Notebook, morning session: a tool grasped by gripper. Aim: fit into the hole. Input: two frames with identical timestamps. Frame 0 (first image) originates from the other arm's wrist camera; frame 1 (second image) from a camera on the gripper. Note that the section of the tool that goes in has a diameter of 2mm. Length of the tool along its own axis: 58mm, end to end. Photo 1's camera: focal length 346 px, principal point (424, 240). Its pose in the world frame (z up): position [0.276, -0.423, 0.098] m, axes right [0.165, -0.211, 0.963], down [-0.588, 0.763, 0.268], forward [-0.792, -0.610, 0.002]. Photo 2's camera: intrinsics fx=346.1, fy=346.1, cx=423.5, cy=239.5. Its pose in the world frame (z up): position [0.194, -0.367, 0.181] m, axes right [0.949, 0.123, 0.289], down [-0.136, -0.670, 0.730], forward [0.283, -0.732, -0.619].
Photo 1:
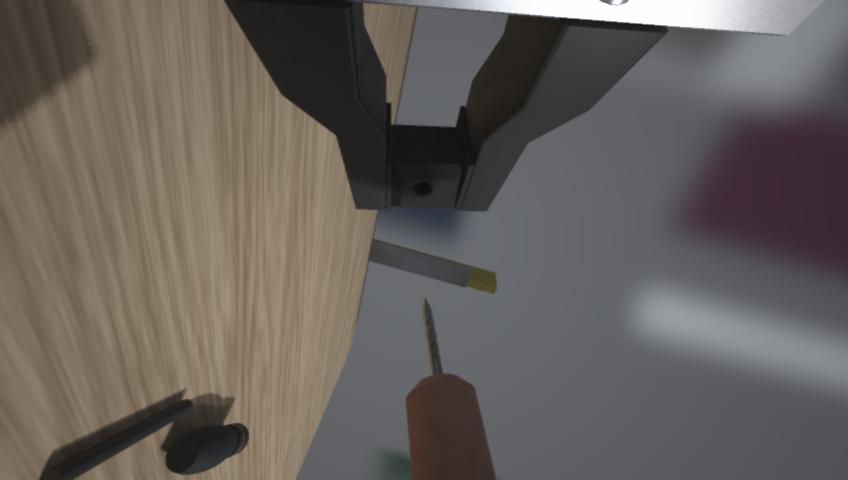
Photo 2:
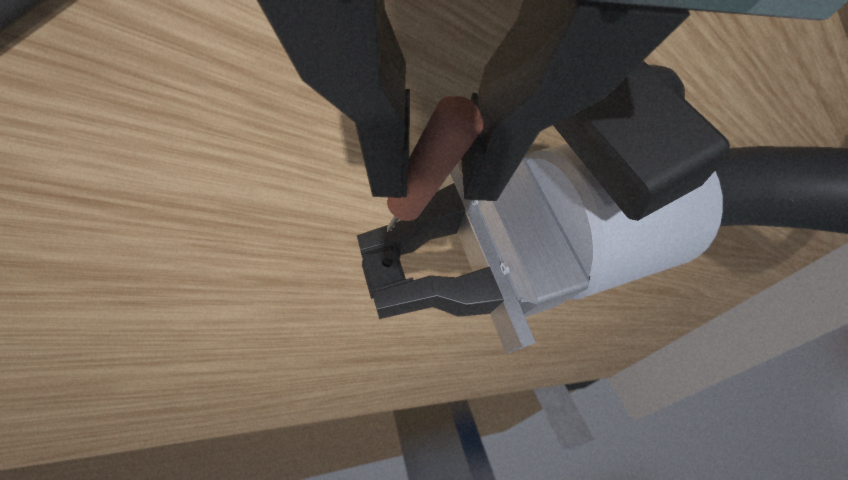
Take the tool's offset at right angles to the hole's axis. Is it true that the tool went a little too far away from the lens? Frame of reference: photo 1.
Yes
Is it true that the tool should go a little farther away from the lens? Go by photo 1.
No
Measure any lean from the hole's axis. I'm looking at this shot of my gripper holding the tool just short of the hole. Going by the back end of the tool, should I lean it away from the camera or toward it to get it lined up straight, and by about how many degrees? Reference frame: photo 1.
Away from the camera, 9.3°
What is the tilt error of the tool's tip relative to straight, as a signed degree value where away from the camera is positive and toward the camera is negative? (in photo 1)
+9.3°
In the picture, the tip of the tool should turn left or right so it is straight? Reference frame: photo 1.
right
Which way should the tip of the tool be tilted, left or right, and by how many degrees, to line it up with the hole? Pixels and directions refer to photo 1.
Right, 4.3 degrees
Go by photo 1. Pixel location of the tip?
(424, 298)
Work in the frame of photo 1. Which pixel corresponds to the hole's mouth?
(422, 189)
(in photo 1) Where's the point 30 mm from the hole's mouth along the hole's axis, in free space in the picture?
(432, 310)
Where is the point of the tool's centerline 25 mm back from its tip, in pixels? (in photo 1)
(447, 442)
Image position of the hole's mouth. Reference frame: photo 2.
(387, 261)
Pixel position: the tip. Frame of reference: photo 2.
(387, 232)
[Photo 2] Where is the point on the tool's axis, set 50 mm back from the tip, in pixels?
(448, 135)
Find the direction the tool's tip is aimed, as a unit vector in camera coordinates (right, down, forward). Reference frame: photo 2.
[-0.37, 0.42, 0.83]
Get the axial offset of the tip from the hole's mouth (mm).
26.2 mm
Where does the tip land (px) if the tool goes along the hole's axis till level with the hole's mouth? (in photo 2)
(380, 261)
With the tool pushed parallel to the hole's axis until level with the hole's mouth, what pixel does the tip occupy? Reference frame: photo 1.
(418, 197)
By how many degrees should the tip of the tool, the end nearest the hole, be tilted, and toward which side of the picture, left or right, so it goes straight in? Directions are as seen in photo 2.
10.1° to the right
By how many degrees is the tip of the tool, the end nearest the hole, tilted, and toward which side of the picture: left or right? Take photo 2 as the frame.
10.1° to the left
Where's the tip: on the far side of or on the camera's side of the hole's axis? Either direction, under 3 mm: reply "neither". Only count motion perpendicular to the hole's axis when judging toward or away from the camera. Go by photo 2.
neither
